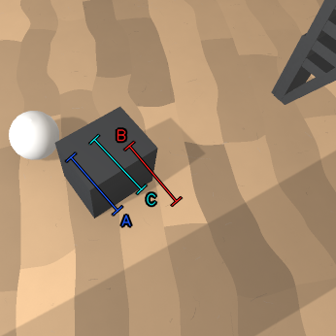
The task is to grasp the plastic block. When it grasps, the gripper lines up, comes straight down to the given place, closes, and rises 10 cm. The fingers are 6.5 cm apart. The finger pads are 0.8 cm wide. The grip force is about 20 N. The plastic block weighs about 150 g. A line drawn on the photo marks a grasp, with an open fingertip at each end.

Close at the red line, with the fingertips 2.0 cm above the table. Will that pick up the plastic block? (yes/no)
no
